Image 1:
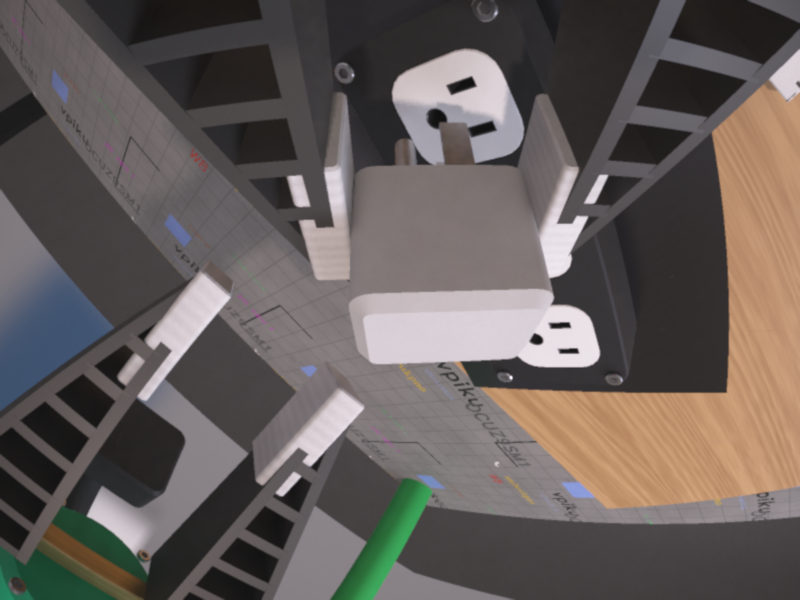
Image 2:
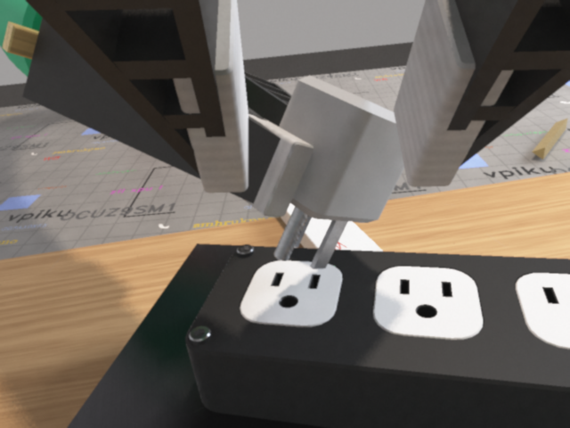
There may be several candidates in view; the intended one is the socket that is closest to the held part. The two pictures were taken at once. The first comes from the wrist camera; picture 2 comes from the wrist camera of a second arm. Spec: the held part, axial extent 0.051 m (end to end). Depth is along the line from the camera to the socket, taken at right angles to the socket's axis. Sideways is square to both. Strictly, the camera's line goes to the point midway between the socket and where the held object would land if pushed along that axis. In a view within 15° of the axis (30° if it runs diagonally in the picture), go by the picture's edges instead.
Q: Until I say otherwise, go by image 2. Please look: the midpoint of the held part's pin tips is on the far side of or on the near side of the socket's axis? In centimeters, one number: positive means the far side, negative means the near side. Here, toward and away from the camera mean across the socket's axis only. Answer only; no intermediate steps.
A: -0.3
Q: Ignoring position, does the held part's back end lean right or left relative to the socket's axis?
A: Right
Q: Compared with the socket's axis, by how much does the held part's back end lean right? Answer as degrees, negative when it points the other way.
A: 29
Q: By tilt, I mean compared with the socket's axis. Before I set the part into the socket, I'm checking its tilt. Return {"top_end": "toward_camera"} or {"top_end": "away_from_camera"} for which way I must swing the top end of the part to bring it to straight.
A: {"top_end": "toward_camera"}
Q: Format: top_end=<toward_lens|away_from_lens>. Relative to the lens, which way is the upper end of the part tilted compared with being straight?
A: top_end=away_from_lens
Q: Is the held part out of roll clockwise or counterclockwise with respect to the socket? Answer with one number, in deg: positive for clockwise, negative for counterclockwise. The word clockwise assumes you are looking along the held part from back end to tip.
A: 33
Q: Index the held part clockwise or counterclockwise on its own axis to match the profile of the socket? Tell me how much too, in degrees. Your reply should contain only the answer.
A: Counterclockwise, 33°
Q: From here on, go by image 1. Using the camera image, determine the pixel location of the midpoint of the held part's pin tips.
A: [429, 144]
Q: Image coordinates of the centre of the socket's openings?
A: [455, 113]
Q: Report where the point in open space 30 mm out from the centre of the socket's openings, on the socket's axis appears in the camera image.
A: [404, 163]
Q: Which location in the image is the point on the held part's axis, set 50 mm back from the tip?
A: [449, 334]
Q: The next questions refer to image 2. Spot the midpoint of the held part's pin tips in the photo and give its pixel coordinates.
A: [293, 257]
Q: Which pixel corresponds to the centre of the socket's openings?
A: [292, 289]
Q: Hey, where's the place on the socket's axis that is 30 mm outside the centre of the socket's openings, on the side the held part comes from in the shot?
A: [282, 209]
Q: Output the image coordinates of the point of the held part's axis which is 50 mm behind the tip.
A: [363, 103]
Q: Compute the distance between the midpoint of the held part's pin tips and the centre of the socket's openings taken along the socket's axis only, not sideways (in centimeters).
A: 1.4 cm
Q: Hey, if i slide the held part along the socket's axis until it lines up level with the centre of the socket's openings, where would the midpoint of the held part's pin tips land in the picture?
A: [297, 294]
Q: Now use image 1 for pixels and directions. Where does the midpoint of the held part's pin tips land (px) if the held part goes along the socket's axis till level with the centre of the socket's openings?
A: [451, 122]
